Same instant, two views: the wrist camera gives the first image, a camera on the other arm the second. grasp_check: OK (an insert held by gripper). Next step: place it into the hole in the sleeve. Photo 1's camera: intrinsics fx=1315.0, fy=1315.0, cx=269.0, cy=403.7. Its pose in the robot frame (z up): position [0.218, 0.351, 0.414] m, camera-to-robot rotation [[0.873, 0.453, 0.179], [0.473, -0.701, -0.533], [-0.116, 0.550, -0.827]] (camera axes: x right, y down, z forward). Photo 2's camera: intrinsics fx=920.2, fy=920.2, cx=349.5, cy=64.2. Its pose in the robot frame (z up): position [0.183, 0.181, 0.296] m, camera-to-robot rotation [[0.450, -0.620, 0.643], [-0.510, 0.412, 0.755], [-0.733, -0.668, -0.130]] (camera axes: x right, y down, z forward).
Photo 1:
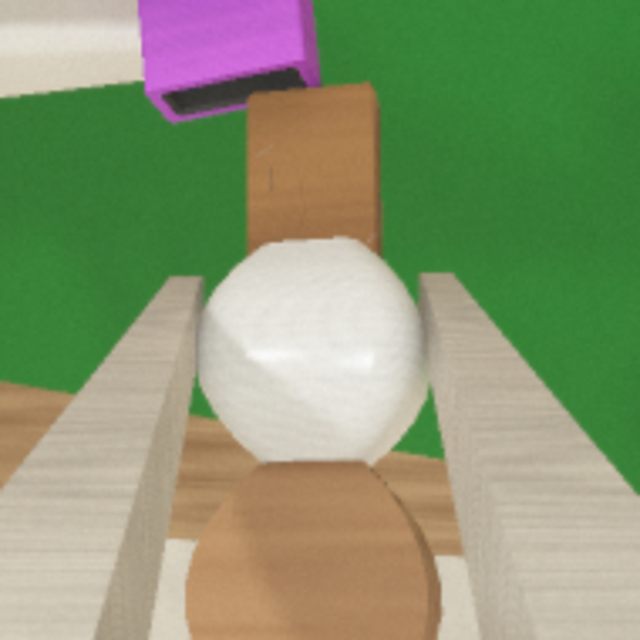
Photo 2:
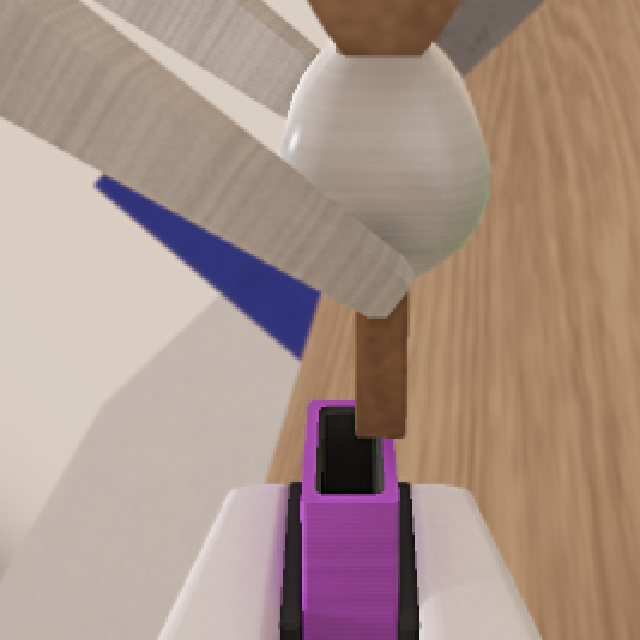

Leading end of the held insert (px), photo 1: (313, 97)
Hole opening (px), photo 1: (235, 92)
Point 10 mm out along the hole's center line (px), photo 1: (242, 164)
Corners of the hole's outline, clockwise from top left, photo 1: (165, 95), (292, 69), (303, 89), (181, 114)
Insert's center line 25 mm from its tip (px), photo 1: (315, 280)
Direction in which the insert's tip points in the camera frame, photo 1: [0.00, -0.99, 0.17]
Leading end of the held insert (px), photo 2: (380, 398)
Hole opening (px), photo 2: (349, 447)
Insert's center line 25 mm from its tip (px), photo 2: (381, 227)
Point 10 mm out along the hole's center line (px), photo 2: (349, 372)
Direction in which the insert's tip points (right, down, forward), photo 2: [0.00, 0.96, 0.27]
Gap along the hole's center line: 0.9 mm
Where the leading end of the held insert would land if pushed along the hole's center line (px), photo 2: (380, 404)
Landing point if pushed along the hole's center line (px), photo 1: (313, 90)
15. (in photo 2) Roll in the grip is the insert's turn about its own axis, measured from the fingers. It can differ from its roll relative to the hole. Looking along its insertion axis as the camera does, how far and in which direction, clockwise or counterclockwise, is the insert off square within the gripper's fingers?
It's 10° counterclockwise off square in the fingers.
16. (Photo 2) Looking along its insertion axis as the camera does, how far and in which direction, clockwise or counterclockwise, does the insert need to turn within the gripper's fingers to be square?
It needs to turn 10° clockwise in the fingers.
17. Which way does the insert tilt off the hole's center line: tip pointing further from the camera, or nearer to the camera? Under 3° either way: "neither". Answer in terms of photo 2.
Further
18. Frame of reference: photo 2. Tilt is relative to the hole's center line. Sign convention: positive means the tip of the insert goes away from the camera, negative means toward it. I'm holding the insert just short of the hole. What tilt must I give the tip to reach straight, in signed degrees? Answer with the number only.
-6
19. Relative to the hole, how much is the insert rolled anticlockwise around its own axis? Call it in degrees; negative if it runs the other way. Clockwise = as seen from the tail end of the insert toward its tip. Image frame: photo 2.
-2
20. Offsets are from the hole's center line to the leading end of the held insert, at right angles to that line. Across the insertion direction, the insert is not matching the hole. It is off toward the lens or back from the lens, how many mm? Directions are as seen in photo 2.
Back from the lens, 9.7 mm.
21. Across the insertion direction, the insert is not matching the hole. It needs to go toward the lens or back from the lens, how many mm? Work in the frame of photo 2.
Toward the lens, 9.7 mm.
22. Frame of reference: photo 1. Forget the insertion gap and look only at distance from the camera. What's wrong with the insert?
Too far from the camera.
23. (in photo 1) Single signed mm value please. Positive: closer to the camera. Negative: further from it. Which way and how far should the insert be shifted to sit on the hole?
2.2
